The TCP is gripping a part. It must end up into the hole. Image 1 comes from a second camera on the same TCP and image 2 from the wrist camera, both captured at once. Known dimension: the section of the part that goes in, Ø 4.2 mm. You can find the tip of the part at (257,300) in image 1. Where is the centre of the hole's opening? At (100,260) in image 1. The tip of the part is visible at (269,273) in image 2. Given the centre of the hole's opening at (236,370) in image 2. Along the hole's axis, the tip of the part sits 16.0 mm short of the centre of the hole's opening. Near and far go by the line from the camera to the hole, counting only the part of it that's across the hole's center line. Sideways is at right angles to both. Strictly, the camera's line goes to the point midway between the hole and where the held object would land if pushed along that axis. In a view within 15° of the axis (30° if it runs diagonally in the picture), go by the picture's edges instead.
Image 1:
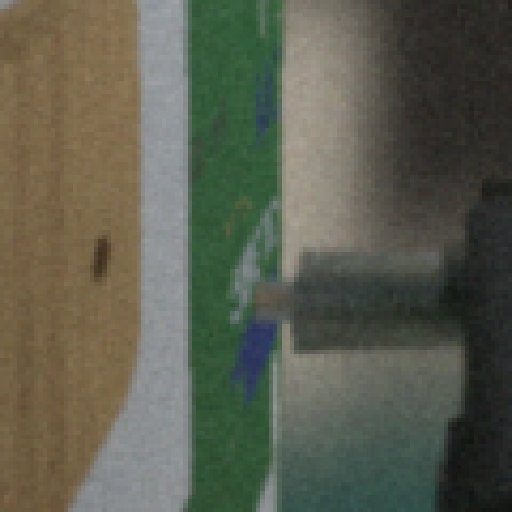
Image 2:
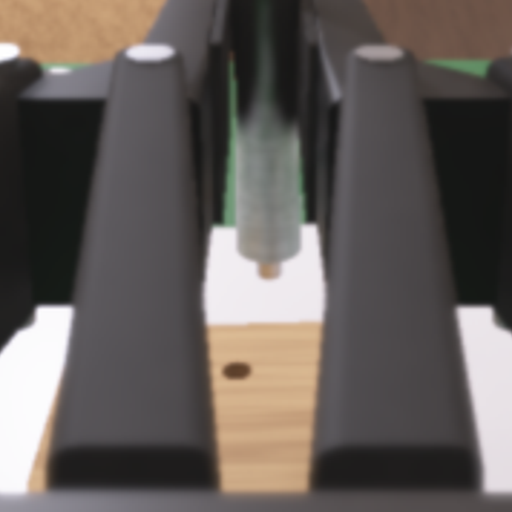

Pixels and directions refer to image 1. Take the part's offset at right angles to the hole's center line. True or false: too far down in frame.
True

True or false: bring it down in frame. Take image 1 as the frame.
False

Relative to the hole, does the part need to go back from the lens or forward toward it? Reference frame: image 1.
Forward toward the lens, 4.3 mm.

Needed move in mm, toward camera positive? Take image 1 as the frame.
4.3 mm
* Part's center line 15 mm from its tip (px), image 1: (397,300)
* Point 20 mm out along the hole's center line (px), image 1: (291,256)
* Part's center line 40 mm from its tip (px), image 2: (264,22)
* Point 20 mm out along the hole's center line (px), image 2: (231,257)
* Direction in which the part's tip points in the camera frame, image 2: [0.02, 0.94, 0.33]
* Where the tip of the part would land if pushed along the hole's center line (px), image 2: (272,362)
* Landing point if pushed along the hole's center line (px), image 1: (107,303)
